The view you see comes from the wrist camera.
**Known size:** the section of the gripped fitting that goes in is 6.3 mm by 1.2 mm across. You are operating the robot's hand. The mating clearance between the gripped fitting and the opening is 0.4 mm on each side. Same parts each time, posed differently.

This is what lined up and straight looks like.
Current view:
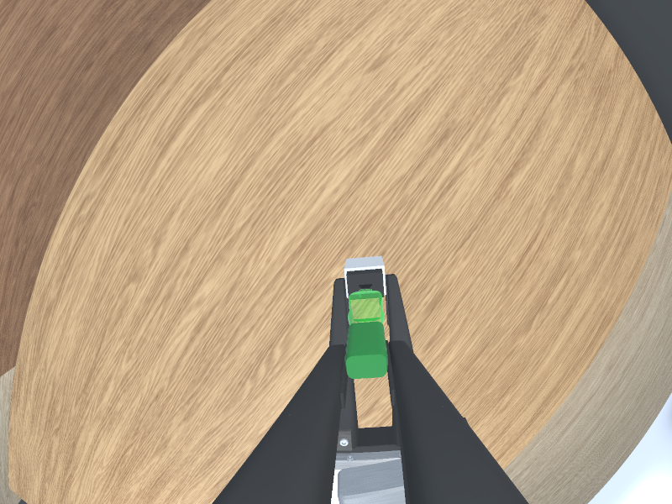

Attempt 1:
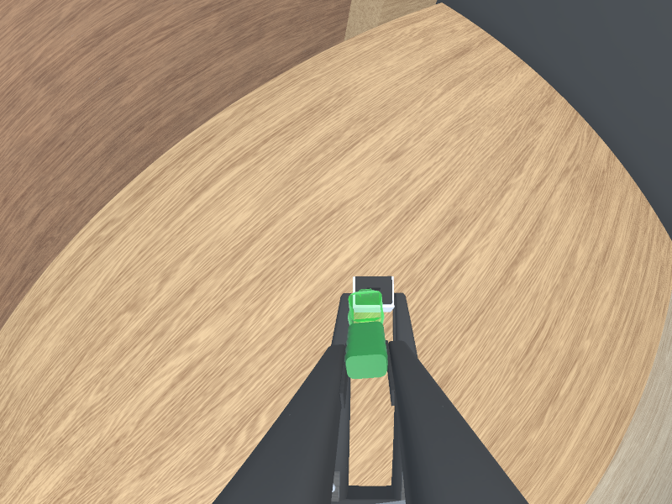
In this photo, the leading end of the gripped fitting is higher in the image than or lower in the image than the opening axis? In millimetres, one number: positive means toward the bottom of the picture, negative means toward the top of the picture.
1

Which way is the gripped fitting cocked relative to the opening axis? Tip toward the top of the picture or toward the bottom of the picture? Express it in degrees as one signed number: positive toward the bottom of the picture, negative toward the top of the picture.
-27

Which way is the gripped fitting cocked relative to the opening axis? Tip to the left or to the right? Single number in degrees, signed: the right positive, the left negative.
0

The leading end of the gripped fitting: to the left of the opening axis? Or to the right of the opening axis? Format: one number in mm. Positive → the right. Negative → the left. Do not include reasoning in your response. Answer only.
-4
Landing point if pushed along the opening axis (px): (365, 290)

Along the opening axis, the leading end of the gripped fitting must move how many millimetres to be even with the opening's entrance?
Can't tell exactly from nearly end-on: probably 0 to 9 mm. A side view would help.

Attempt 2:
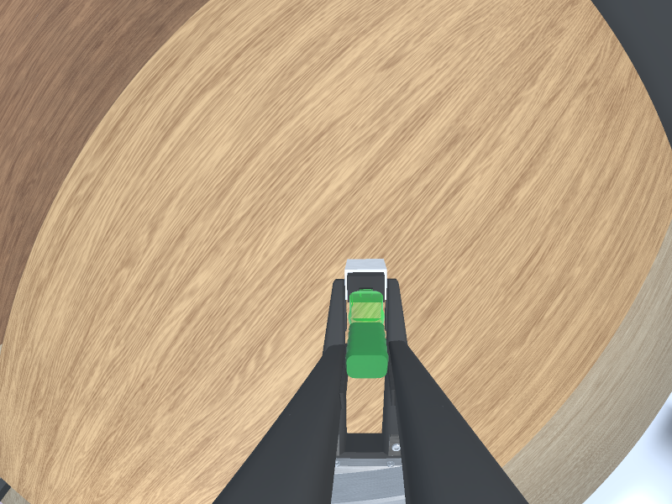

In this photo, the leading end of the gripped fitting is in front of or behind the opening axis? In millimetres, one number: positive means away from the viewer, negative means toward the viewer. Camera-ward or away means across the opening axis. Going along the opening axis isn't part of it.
0

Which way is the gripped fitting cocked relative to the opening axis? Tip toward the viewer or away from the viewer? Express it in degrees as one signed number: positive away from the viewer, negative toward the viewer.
0

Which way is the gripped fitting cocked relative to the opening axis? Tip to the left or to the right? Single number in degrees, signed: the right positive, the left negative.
0

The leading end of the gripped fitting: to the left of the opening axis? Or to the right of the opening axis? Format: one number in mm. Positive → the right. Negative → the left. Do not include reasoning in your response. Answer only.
0
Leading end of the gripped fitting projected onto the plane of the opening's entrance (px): (365, 290)
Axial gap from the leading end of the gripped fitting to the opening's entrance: 0 mm

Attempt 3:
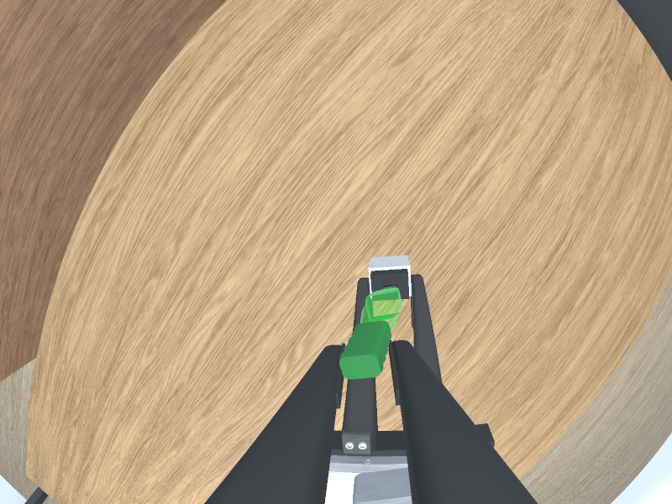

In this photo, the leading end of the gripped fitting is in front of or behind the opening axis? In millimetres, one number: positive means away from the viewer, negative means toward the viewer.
0

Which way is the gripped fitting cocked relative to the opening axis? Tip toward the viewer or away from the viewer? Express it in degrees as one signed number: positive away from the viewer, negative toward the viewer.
-1

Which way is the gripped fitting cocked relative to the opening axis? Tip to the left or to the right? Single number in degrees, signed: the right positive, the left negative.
6

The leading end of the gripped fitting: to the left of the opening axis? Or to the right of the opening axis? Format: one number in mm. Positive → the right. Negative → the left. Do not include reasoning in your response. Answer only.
0
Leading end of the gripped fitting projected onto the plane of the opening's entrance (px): (389, 287)
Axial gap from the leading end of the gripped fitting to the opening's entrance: 1 mm

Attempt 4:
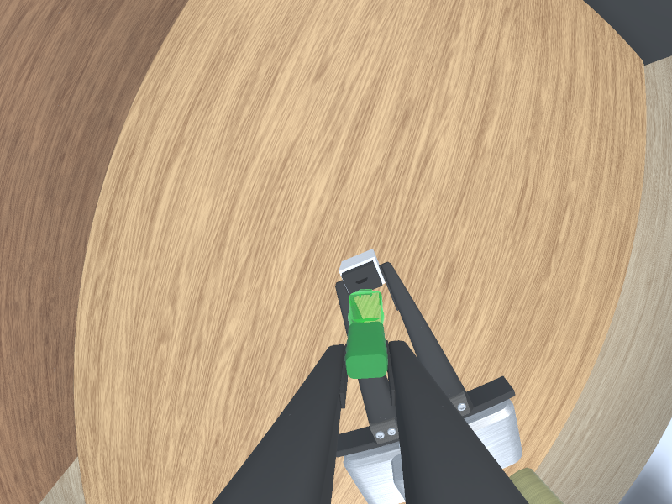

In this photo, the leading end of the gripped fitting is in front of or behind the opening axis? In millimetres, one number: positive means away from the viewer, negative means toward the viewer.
0

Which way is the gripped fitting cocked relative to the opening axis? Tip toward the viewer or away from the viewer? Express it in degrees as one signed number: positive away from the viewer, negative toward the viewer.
0

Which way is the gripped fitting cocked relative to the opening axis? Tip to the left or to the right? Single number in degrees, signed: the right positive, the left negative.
0

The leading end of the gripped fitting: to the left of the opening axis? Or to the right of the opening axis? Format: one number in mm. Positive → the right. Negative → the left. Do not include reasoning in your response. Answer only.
2
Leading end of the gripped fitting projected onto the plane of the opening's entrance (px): (365, 281)
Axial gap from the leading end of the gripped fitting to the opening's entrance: 15 mm

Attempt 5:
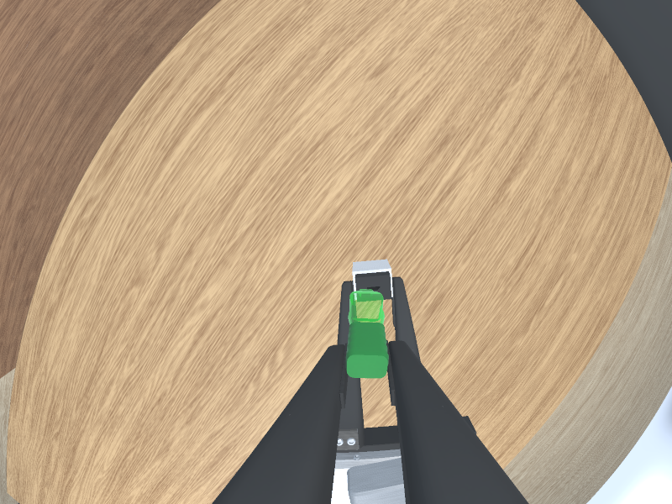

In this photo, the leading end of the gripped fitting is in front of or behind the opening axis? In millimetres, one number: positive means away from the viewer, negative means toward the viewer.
-3

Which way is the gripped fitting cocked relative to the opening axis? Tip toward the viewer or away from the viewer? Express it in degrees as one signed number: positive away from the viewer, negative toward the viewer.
-1

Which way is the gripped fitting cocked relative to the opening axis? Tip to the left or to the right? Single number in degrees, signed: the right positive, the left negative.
1

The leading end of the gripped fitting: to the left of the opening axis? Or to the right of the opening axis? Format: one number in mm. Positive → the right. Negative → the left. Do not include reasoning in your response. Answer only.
-4
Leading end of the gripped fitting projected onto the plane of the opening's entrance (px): (365, 283)
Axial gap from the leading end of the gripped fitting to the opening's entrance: 12 mm

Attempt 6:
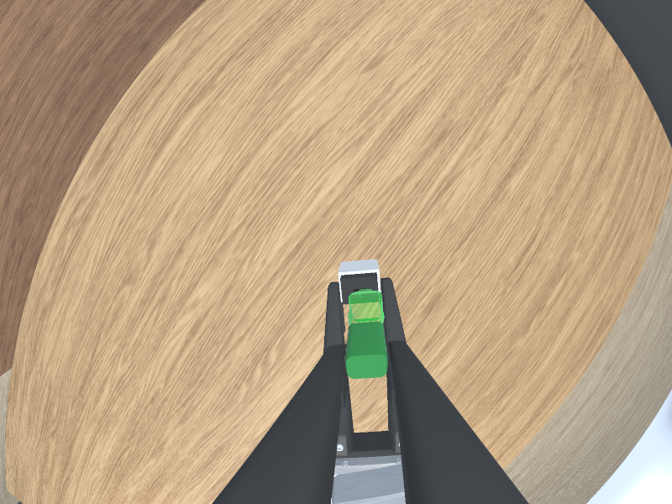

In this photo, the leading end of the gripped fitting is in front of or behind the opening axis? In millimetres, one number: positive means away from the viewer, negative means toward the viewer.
-1

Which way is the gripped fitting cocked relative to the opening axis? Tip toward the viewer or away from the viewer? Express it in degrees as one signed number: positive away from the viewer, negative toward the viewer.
0

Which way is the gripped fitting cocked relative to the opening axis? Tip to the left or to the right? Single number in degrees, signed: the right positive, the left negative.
0

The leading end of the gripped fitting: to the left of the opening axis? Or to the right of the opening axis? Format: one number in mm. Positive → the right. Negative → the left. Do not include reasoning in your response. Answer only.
3
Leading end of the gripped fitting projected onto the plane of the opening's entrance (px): (365, 288)
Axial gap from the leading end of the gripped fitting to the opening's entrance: 3 mm

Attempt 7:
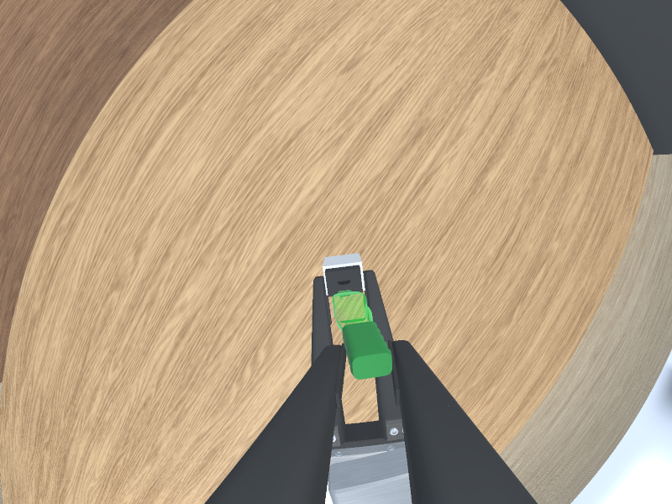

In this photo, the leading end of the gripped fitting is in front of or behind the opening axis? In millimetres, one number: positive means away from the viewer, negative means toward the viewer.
1

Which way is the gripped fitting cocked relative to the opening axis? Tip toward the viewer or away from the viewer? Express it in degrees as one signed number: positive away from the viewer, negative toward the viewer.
0

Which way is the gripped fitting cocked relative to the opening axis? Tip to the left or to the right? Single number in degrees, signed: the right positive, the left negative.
-6
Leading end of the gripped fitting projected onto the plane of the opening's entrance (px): (344, 285)
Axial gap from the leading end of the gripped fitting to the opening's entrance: 11 mm
